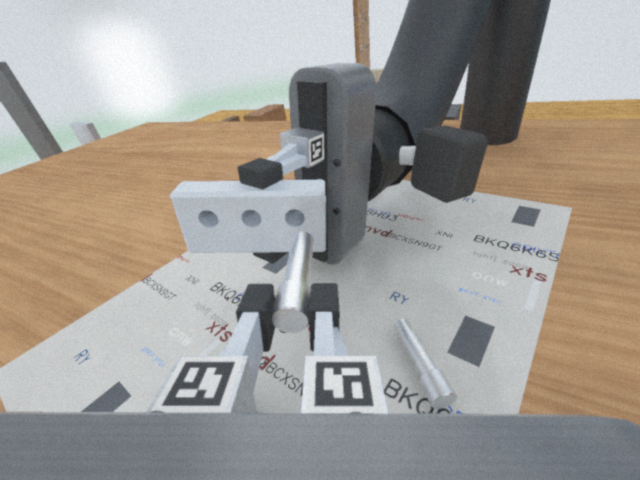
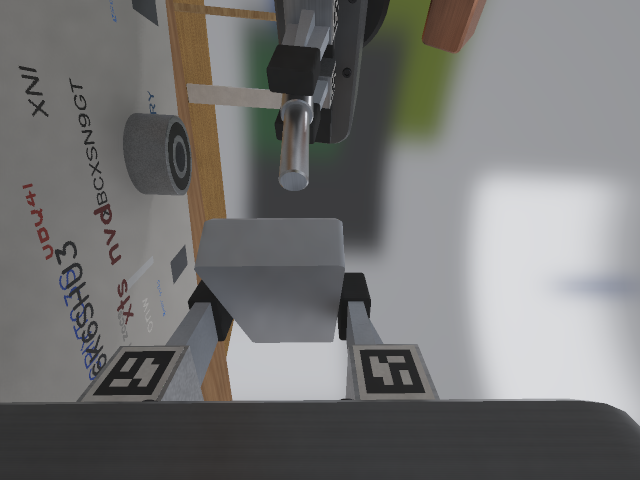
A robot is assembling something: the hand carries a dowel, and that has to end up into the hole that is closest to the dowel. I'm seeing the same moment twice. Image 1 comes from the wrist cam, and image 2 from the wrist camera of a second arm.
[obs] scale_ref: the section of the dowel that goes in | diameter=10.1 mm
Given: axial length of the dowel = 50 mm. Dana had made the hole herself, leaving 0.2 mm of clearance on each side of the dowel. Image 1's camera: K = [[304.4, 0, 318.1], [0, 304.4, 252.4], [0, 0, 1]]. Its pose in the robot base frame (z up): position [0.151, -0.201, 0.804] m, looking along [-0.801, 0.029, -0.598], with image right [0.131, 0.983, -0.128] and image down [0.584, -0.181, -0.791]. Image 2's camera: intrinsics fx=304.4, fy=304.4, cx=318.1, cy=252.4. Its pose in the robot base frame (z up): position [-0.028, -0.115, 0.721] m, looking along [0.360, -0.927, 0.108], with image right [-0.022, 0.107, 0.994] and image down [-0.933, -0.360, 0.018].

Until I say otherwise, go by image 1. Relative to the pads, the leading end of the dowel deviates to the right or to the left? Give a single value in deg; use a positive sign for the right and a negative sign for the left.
2

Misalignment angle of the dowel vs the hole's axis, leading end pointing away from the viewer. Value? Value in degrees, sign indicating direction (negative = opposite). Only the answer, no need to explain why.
0
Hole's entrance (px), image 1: (294, 218)
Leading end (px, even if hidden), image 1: (303, 240)
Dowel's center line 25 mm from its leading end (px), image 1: (297, 273)
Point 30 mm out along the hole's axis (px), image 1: (289, 250)
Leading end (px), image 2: (293, 182)
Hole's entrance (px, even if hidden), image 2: (293, 244)
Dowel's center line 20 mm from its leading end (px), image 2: (295, 142)
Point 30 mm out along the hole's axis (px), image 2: (296, 174)
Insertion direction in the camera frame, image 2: [0.01, 0.87, -0.49]
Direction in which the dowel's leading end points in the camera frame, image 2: [0.01, 0.85, -0.52]
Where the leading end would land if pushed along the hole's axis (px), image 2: (291, 234)
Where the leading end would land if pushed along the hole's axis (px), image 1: (305, 218)
